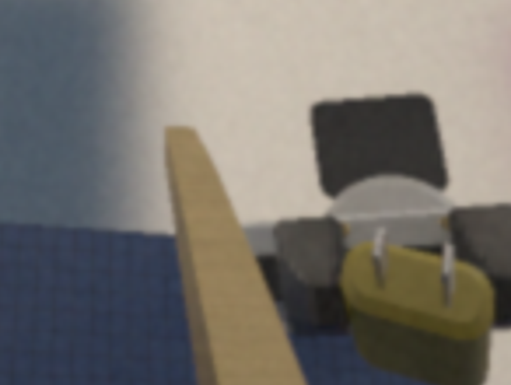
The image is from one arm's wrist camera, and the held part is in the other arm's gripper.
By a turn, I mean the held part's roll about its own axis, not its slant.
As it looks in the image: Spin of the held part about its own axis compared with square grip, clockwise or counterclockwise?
clockwise

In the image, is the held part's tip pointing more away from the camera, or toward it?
toward

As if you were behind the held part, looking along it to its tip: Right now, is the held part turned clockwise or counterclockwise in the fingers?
counterclockwise

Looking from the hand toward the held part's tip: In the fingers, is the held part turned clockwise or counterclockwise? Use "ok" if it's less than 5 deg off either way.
counterclockwise
